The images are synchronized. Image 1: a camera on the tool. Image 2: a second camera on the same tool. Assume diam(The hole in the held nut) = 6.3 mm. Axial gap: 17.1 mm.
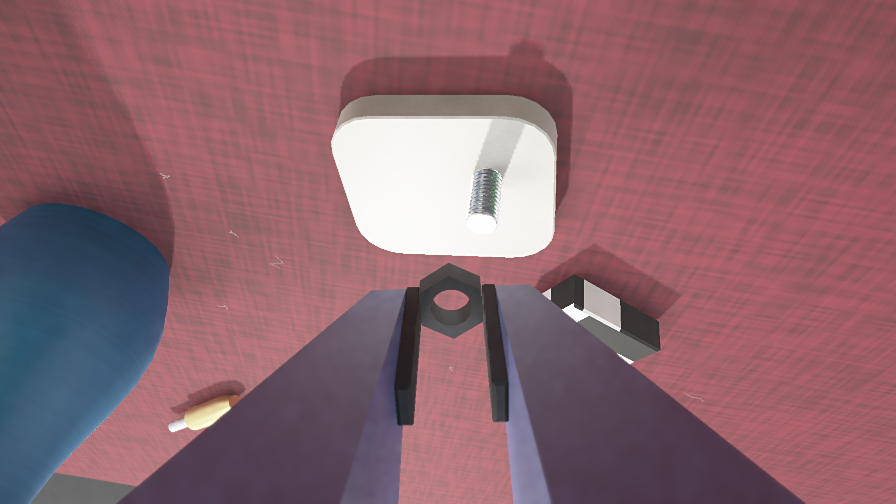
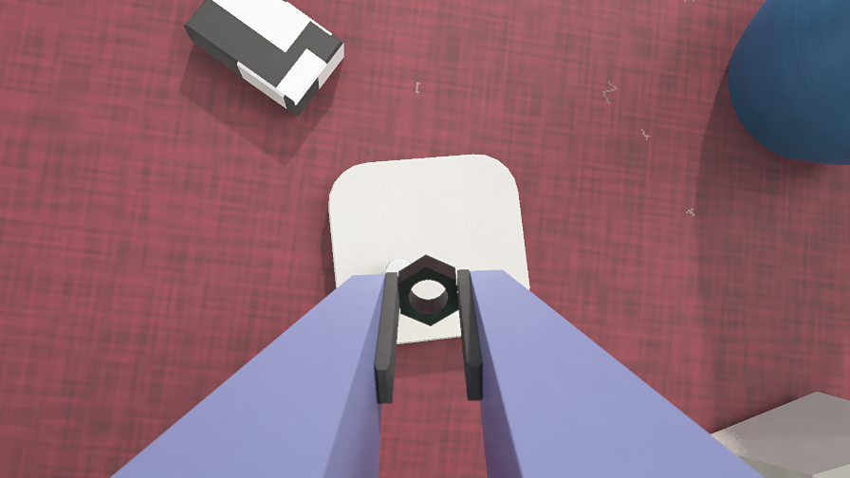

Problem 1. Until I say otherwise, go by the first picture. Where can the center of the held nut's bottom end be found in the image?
(451,292)
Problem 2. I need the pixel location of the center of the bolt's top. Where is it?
(481,224)
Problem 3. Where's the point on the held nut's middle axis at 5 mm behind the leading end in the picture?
(451,307)
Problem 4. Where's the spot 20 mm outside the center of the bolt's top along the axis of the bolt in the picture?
(469,318)
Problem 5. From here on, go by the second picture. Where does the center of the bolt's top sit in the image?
(400,272)
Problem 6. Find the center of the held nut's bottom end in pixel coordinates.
(428,282)
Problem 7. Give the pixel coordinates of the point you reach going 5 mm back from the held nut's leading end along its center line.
(428,297)
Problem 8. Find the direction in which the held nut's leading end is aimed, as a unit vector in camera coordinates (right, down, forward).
[0.00, -0.40, 0.92]
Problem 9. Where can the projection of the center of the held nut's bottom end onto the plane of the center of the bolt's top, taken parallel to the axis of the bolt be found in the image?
(416,285)
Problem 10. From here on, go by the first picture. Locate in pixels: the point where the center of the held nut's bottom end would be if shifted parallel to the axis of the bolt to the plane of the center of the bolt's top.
(463,213)
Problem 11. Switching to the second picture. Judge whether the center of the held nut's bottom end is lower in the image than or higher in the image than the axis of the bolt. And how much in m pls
lower, 0.0026 m
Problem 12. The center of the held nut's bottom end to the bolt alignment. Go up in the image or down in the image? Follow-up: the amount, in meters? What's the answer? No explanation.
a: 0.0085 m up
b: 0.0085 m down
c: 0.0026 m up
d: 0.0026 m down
c
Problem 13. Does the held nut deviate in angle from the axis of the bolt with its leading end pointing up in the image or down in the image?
up
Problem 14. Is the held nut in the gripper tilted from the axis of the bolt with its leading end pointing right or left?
right
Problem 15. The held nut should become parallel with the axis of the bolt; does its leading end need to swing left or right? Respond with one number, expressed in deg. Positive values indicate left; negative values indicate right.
6.5
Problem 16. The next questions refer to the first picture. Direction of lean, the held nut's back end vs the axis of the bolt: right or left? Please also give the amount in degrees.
right, 4.7°
